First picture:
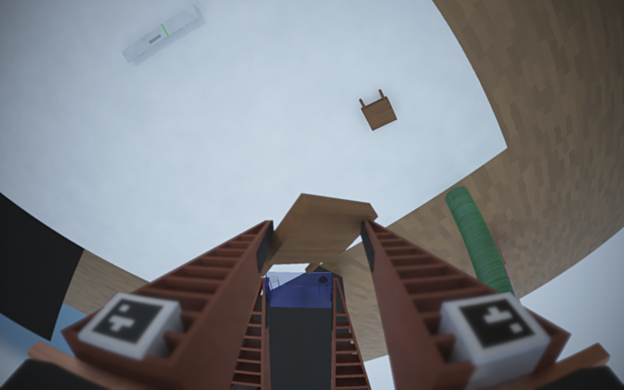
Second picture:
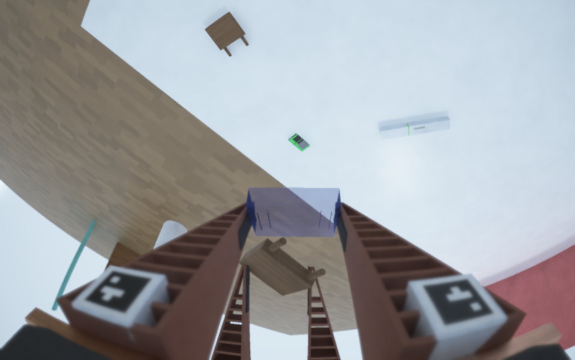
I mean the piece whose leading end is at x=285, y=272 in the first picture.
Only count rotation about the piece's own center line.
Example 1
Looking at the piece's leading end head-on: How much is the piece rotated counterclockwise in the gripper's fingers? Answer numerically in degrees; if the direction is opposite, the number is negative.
-27
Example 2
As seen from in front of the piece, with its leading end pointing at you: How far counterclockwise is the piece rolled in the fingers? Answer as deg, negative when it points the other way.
-27
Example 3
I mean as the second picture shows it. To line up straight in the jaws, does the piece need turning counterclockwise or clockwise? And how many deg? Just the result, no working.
counterclockwise, 27°
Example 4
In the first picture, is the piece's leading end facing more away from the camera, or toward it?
away
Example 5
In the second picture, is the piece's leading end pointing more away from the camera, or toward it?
toward
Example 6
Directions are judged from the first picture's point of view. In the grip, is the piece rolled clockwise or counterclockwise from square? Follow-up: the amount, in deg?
counterclockwise, 27°
